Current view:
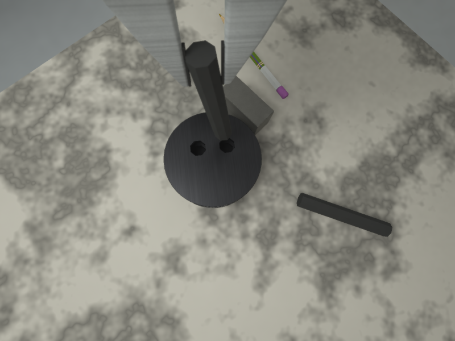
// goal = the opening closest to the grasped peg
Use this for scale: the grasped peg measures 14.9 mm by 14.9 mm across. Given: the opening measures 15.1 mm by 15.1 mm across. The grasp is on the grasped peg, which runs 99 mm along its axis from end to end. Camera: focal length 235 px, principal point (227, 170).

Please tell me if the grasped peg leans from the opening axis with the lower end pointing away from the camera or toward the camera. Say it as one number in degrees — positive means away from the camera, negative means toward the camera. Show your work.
Lower end at (223, 132)
50 mm back along its center line: (215, 104)
If it were straight, that would be at (225, 107)
The difference has a component of 1.6 px away from the camera
At about 1.35 px/mm, that's 1.6 / 1.35 = 1.2 mm
Its top leans asin(1.2 / 50) = 1° that way, so its lower end points toward the camera
Answer: -1

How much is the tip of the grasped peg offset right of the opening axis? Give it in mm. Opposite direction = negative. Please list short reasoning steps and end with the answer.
Lower end at (223, 132), opening at (226, 145)
Gap along the axis ≈ 25.2 mm
Pushed straight in, it lands at (222, 141)
Its miss has a component of 4.9 px left
Scale that way ≈ 1.0 px/mm
Offset = 4.9 / 1.0 = 4.9 mm
Answer: -4.9

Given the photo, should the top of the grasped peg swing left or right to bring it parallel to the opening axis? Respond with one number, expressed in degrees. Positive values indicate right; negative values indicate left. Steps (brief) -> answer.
Lower end at (223, 132)
50 mm back along its center line: (215, 104)
If it were straight, that would be at (225, 107)
The difference has a component of 10.7 px left
At about 1.46 px/mm, that's 10.7 / 1.46 = 7.3 mm
Its top leans asin(7.3 / 50) = 8° that way, so its lower end points right
Answer: 8

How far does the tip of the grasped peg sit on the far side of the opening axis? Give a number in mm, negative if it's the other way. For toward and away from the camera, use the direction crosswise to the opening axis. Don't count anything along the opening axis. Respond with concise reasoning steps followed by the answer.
Lower end at (223, 132), opening at (226, 145)
Gap along the axis ≈ 25.2 mm
Pushed straight in, it lands at (222, 141)
Its miss has a component of 3.4 px away from the camera
Scale that way ≈ 0.96 px/mm
Offset = 3.4 / 0.96 = 3.5 mm
Answer: 3.5
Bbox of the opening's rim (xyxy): [219, 137, 234, 152]
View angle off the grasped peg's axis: 23°
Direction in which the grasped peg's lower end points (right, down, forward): [0.10, 0.23, 0.97]
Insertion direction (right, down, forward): [-0.05, 0.19, 0.98]
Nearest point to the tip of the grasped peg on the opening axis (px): (228, 136)
